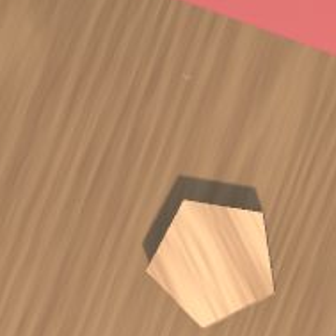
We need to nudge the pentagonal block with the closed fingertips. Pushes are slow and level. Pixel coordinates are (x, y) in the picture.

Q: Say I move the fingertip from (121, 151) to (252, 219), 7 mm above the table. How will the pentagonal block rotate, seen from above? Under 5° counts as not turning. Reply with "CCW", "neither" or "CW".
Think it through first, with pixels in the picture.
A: In the picture, it goes mostly right.
The center of mass is at (215, 261).
The push's line passes above the center of mass.
Pushing right, above the center of mass, turns it clockwise.
Answer: CW
